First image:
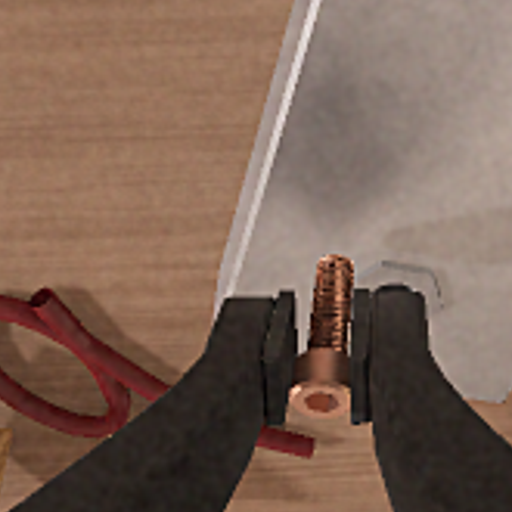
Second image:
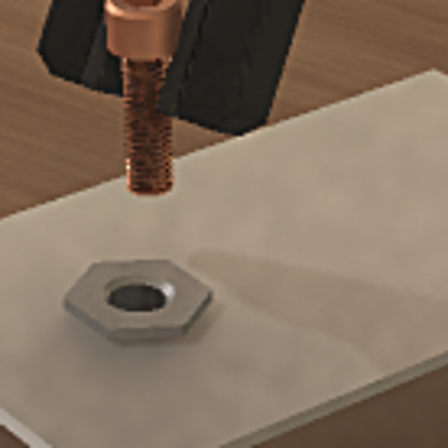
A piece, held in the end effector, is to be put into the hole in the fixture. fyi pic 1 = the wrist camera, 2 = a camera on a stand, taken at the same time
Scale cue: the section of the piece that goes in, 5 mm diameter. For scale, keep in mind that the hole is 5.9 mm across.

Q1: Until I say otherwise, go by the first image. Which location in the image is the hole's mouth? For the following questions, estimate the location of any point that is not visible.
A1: (393, 300)
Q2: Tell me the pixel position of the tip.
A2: (335, 265)
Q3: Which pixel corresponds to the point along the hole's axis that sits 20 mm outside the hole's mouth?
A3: (396, 421)
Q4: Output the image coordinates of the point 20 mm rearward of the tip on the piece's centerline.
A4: (322, 395)
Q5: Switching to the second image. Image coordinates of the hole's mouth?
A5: (138, 293)
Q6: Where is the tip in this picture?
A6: (150, 186)
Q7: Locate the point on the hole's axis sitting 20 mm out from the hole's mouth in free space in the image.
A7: (143, 111)
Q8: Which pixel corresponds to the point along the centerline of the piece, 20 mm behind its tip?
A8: (144, 7)
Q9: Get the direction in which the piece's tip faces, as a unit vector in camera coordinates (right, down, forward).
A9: [0.01, 0.95, 0.32]
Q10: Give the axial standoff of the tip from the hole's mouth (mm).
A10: 4.1 mm
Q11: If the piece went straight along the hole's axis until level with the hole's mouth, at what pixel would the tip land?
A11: (148, 222)
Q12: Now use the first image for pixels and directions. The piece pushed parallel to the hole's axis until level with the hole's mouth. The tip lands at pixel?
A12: (336, 242)
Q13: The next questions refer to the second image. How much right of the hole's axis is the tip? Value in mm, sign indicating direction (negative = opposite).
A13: 0.9
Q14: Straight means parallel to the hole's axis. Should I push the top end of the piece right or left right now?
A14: Right
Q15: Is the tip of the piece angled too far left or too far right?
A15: Too far right
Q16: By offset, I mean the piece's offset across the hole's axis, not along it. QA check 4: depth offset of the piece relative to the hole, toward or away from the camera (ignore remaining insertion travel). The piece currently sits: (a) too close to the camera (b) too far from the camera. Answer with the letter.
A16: b
